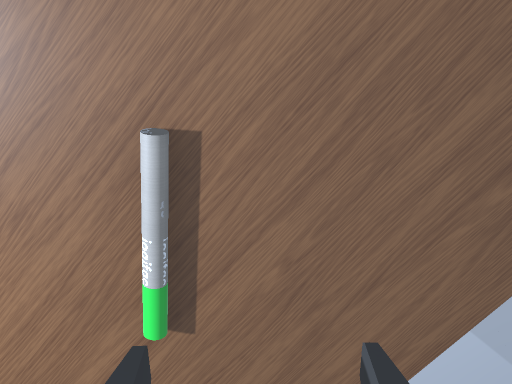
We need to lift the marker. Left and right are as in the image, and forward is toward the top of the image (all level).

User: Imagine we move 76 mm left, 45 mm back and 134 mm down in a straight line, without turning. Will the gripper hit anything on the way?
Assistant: No.
